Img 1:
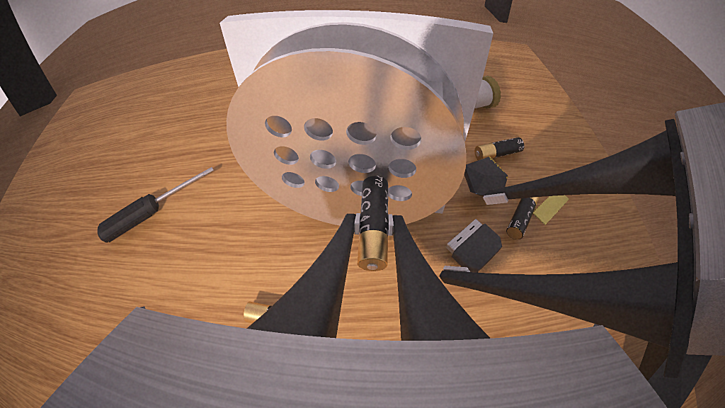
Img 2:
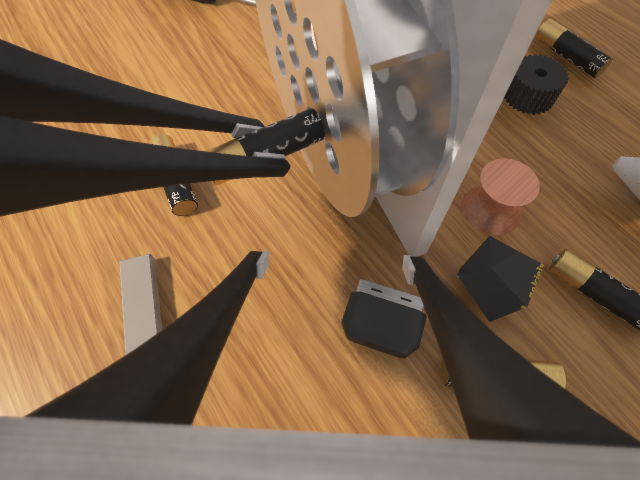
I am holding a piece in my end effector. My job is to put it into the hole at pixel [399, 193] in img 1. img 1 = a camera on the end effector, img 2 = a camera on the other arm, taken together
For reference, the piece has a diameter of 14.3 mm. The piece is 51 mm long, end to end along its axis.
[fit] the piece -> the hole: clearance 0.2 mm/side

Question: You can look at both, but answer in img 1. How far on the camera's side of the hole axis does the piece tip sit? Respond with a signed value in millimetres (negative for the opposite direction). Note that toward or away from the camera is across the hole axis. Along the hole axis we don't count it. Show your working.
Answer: Img 1: tip at (375, 183), hole at (399, 193)
Img 2: tip at (317, 124), hole at (332, 157)
Let g be the gap along the axis, d the offset away from img 1's camera, and s the offset to the right in img 1
s ≈ -14.3 mm
In img 1 it looks -3.5 mm out along the axis: 0.79 g + 0.61 d + 0.03 s = -3.5
In img 2 it looks -15.5 mm across the axis (down is positive): 0.54 d + 0.84 s = -15.5
Solving: g = 1.1 mm, d = -6.5 mm
Answer: 6.5
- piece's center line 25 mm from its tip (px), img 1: (374, 221)
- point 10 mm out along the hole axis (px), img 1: (397, 207)
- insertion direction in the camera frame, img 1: [0.17, -0.81, 0.57]
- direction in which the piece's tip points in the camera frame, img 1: [0.05, -0.80, 0.60]
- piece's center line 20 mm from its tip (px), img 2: (275, 141)
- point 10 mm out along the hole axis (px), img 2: (310, 165)
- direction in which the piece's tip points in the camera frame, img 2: [0.87, -0.43, 0.24]
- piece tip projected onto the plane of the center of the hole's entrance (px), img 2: (319, 123)
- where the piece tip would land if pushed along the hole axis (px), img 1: (375, 182)
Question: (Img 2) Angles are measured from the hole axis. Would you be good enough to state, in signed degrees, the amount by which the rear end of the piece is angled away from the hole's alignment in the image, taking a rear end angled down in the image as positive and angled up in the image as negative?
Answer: +5°
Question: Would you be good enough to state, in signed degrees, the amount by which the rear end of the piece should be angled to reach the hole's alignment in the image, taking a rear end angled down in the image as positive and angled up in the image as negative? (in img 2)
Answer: -5°
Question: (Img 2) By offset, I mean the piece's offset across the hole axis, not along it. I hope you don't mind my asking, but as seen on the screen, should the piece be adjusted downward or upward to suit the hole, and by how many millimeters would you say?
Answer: Downward, 15.3 mm
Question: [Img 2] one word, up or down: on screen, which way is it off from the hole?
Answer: up
